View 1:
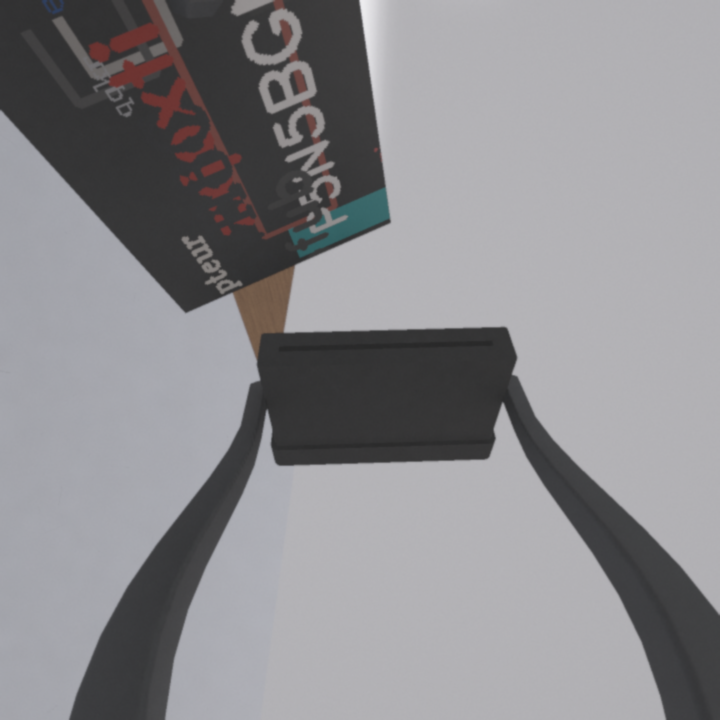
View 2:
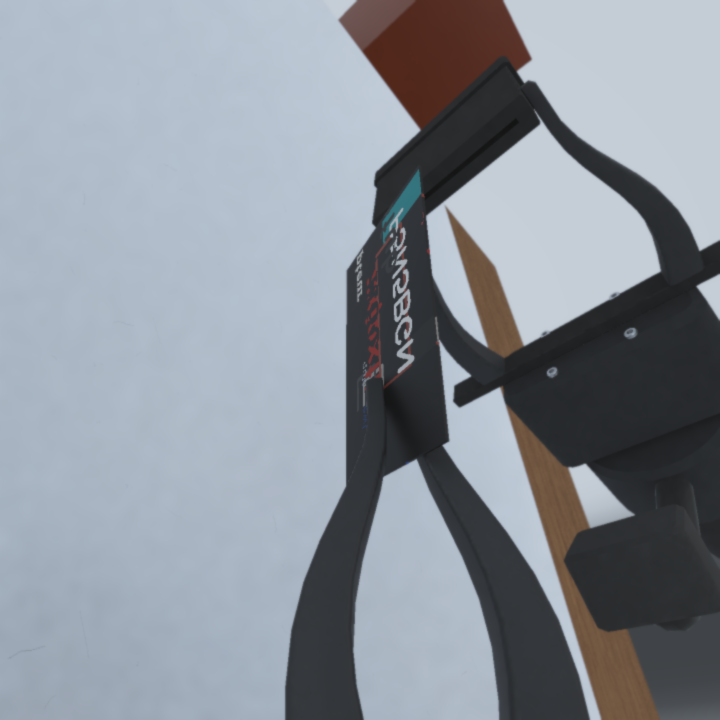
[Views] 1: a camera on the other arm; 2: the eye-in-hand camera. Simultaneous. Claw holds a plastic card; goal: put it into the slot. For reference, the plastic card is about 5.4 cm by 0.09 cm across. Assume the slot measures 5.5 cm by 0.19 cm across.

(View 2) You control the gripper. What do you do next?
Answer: Swing the plastic card's rear end 3.9° left and 18.5° toward the camera, pivoting on its tip. Twist it 19.8° clockwise, as seen from its rear end. Move the plastic card 24.1 mm right and 7.9 mm toward the camera. Then push it straight in.
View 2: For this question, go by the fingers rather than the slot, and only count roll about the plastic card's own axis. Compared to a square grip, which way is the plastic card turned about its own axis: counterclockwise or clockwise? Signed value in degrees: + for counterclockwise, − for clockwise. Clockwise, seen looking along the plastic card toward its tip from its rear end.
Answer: -26.0
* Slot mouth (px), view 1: [386, 346]
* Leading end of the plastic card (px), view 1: [289, 266]
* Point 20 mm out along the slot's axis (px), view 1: [389, 284]
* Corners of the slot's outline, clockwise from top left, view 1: [280, 346], [490, 340], [491, 345], [280, 351]
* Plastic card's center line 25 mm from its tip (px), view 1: [253, 190]
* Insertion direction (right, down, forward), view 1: [0.01, 0.68, 0.73]
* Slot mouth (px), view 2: [449, 177]
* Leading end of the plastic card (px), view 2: [378, 224]
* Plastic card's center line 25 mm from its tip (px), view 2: [381, 283]
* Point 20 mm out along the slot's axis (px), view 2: [452, 202]
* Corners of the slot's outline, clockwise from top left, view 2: [390, 222], [514, 119], [517, 123], [393, 226]
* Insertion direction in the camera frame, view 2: [0.08, -0.68, 0.72]
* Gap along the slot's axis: 18.2 mm
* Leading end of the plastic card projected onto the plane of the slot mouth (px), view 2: [381, 200]
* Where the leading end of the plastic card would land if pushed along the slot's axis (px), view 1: [296, 322]
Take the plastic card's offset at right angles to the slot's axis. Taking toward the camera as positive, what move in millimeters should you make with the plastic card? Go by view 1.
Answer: 10.5 mm
